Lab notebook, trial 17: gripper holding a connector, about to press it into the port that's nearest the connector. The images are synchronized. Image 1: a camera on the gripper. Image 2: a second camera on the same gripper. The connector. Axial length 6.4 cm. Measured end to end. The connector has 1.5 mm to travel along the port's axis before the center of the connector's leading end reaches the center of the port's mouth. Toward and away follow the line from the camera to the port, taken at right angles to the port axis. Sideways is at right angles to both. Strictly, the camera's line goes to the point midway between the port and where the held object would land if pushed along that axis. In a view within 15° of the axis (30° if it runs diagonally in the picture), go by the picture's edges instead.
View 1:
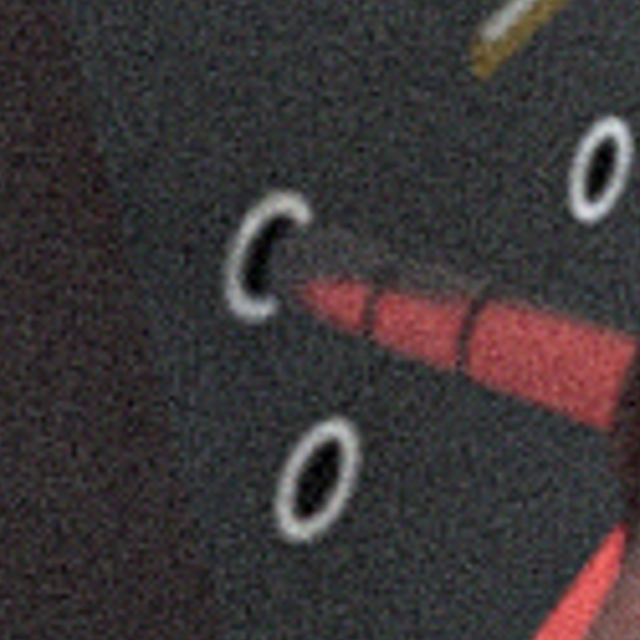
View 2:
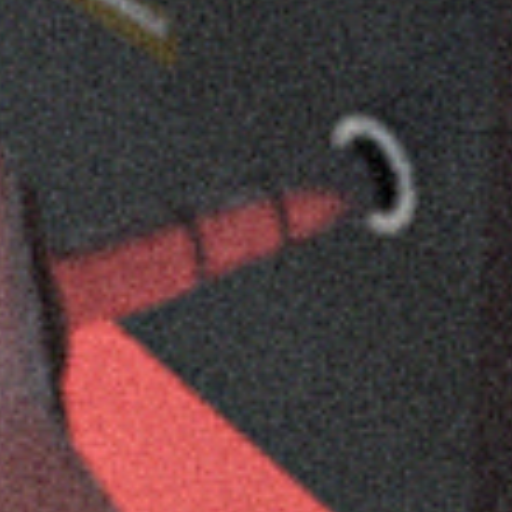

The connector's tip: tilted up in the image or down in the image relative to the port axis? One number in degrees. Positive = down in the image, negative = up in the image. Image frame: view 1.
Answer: -0.1
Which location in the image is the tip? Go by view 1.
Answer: (286, 261)
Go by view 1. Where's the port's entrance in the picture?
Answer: (269, 256)
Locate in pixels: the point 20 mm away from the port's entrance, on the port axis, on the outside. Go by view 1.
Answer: (509, 340)
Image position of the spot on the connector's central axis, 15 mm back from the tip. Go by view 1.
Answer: (465, 324)
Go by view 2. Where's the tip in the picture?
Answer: (356, 179)
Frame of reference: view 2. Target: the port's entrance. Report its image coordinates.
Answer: (372, 173)
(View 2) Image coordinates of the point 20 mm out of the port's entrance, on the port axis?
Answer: (157, 252)
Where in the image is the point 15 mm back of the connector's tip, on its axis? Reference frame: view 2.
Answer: (197, 237)
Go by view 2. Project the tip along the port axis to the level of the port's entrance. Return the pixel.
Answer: (372, 173)
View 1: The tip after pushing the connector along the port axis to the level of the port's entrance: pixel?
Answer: (270, 255)
